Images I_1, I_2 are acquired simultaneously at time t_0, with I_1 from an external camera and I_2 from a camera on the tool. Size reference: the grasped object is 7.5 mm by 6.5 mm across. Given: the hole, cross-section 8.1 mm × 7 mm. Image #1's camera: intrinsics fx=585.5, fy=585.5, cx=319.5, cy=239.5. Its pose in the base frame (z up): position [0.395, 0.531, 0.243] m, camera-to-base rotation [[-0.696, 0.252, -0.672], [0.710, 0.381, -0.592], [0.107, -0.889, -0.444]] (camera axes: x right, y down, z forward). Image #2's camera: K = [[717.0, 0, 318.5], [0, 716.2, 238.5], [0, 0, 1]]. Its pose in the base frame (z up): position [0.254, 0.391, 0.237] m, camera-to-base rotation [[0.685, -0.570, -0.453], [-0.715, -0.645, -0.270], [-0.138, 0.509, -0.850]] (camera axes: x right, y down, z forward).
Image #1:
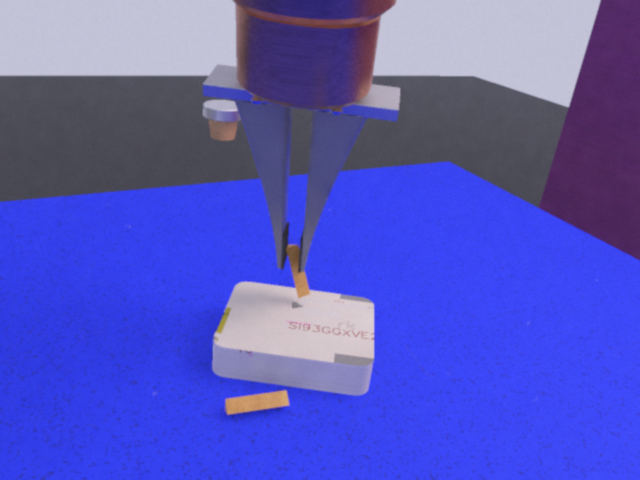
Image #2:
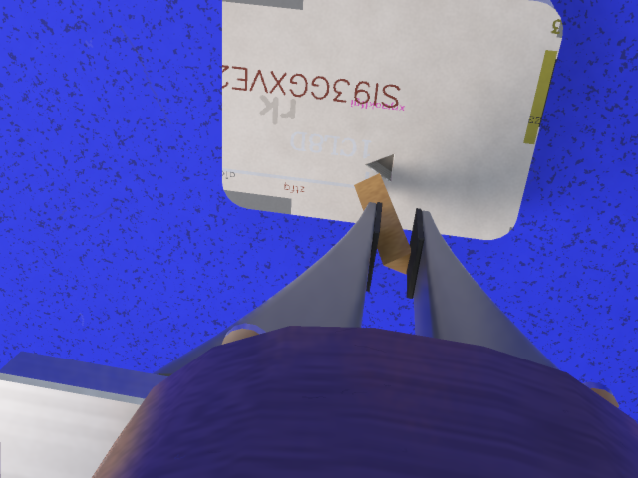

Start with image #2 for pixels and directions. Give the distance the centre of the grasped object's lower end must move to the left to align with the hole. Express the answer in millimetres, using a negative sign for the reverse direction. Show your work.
Tip at x=369, y=184, hole at x=383, y=167
Gap along the axis ≈ 5.1 mm
Pushed straight in, it lands at x=370, y=176
Its miss has a component of 10.9 px to the left
Scale that way ≈ 3.7 px/mm
Offset = 10.9 / 3.7 = 2.9 mm
=> -2.9
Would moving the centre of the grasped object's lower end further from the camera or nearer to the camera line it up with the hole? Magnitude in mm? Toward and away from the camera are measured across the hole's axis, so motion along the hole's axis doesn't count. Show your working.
Image #2: tip at x=369, y=184, hole at x=383, y=167
Image #1: tip at x=303, y=295, hole at x=296, y=305
Let g be the gap along the axis, d the offset away from image #2's camera, and s the offset to the right in image #2
s ≈ -2.9 mm
In image #2 it looks 5.1 mm out along the axis: 0.43 g + 0.9 d + 0.02 s = 5.1
In image #1 it looks 5.9 mm out along the axis: 0.84 g + 0.54 d + 0.05 s = 5.9
Solving: g = 5.1 mm, d = 3.3 mm
=> 3.3 mm nearer
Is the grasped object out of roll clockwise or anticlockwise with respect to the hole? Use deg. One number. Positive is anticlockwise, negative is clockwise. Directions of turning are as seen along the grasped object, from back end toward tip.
-2
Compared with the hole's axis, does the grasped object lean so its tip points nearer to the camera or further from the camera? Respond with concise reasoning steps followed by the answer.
Tip at x=369, y=184
20 mm back along its center line: x=389, y=235
If it were straight, that would be at x=363, y=221
The difference has a component of 13.6 px further from the camera
At about 3.54 px/mm, that's 13.6 / 3.54 = 3.8 mm
Its back end leans asin(3.8 / 20) = 11° that way, so its tip points nearer to the camera
=> nearer
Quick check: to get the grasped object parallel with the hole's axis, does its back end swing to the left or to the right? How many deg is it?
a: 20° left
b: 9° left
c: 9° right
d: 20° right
a
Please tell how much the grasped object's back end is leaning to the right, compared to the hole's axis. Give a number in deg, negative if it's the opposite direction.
20
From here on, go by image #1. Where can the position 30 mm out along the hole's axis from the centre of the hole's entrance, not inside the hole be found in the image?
x=301, y=259
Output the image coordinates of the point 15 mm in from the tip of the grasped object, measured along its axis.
x=296, y=270
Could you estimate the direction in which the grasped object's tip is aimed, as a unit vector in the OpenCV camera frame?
[0.22, 0.95, 0.22]
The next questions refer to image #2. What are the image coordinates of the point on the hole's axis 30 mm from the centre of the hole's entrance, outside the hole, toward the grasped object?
x=375, y=221
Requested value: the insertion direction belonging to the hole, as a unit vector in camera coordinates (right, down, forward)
[0.14, -0.51, 0.85]
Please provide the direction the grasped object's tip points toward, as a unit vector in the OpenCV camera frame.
[-0.20, -0.68, 0.70]
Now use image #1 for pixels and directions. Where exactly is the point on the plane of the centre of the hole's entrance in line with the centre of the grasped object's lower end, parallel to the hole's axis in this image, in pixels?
x=302, y=303
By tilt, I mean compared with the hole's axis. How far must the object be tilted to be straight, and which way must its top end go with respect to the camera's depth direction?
14 degrees, top end toward the camera
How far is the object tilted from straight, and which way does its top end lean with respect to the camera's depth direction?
14 degrees, top end away from the camera
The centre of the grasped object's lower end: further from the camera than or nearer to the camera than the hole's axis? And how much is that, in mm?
3.0 mm further
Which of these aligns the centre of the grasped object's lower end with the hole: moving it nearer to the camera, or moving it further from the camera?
nearer
